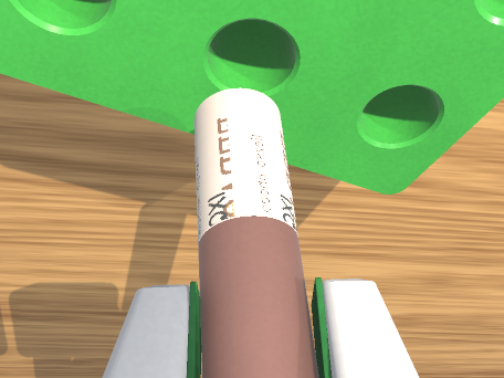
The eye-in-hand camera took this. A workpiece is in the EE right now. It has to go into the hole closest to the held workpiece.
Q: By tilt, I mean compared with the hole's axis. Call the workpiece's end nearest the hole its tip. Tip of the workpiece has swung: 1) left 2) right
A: 1
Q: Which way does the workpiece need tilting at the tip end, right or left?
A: Right
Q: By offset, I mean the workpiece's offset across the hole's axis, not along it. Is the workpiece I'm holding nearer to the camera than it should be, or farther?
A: It's farther than it should be.
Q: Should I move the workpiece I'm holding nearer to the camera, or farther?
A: I should move it nearer.
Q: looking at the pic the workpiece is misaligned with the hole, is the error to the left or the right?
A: to the left
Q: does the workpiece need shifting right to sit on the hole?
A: yes
